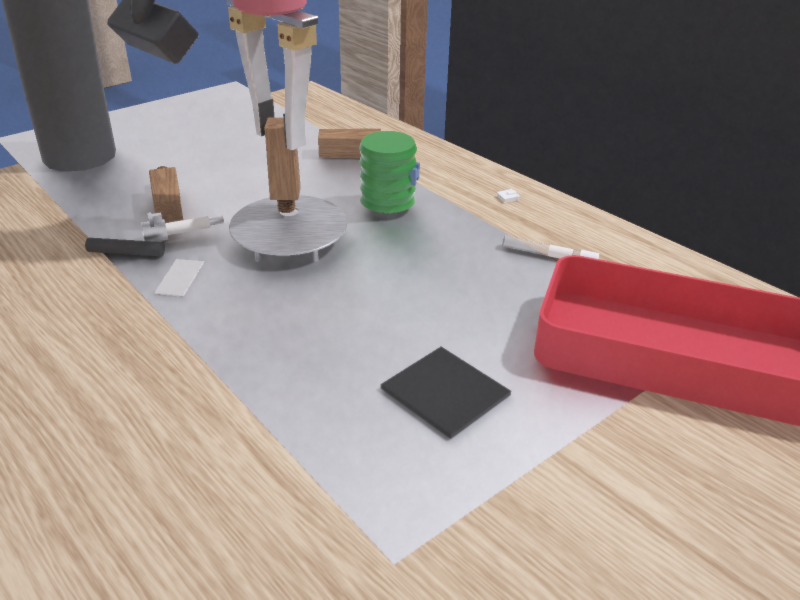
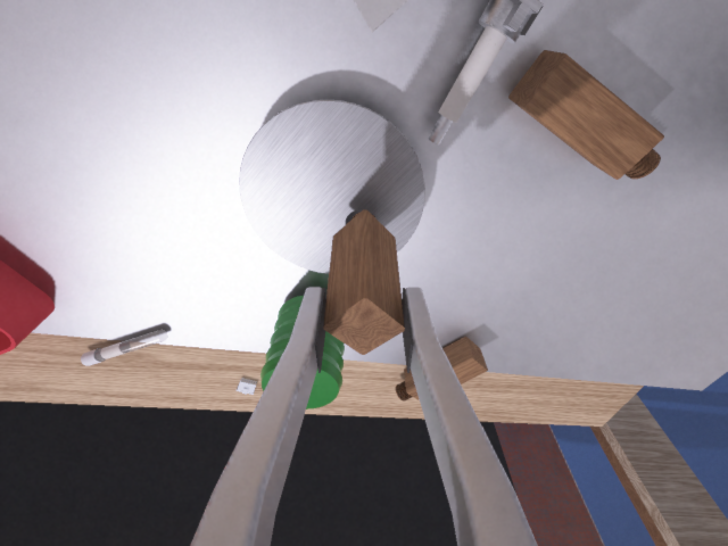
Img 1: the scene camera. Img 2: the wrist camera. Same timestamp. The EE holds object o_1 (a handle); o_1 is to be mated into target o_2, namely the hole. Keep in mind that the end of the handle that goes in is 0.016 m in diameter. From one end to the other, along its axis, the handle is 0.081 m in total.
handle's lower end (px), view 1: (286, 209)
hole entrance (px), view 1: (289, 211)
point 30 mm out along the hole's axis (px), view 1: (286, 181)
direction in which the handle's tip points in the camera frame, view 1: [-0.02, 0.81, 0.58]
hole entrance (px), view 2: (359, 223)
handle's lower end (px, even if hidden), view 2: (364, 223)
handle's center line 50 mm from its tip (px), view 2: (364, 277)
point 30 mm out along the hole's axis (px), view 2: (359, 252)
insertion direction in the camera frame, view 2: [0.00, -0.61, 0.79]
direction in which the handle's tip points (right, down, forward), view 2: [0.00, -0.61, 0.79]
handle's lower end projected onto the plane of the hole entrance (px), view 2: (364, 222)
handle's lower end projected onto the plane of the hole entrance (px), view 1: (286, 210)
